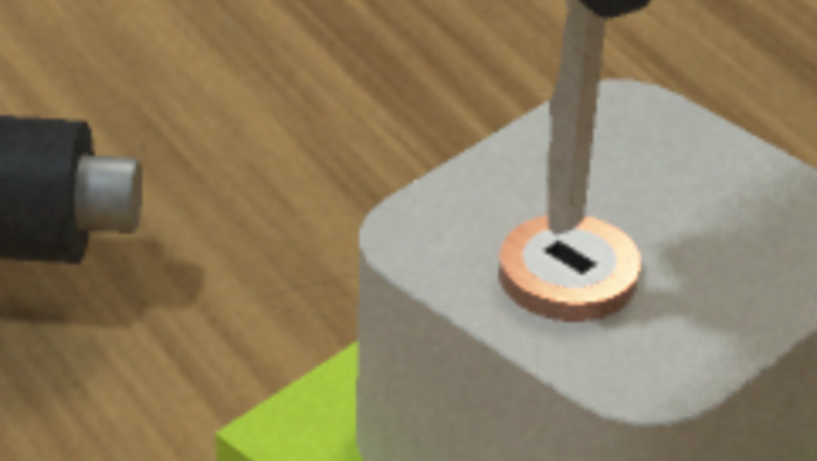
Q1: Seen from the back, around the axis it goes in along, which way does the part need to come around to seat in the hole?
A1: Counterclockwise
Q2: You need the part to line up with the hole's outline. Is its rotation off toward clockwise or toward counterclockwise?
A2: It's off toward clockwise.
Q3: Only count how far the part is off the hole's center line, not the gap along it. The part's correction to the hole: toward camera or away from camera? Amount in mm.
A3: Away from camera, 9.5 mm.
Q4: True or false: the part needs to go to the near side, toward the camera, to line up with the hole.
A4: False
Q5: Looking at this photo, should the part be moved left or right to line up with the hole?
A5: It should be moved right.
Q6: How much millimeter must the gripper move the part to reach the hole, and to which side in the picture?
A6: 1.6 mm to the right
